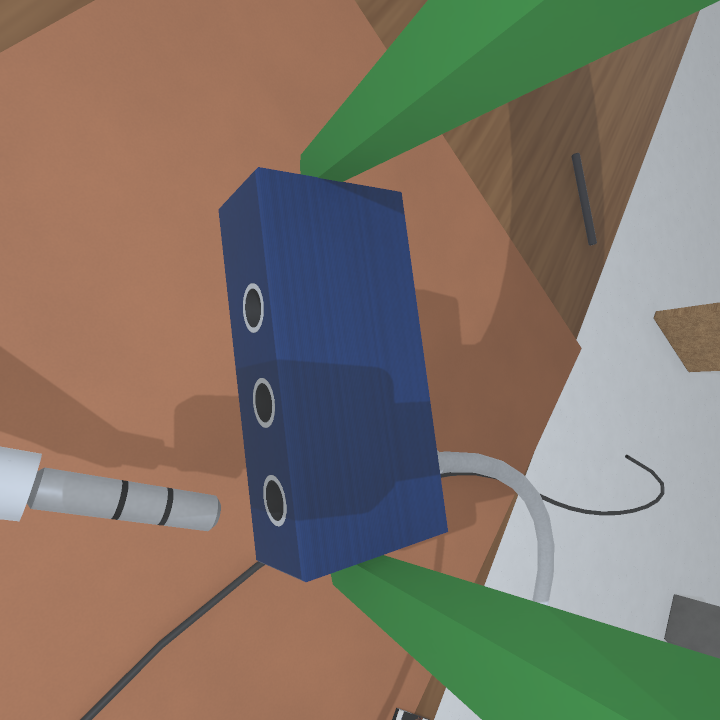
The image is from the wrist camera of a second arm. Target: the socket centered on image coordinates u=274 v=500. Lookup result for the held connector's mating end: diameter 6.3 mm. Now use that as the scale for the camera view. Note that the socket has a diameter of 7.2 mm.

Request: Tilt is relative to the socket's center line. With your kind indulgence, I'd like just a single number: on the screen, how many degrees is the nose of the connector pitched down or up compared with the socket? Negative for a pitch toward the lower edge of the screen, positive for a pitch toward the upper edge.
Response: -20°

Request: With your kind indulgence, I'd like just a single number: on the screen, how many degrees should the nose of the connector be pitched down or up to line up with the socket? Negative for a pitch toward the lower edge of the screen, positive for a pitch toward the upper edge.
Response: +20°

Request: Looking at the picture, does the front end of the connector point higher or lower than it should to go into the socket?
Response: lower

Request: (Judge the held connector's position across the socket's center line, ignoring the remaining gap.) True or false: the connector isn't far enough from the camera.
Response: False
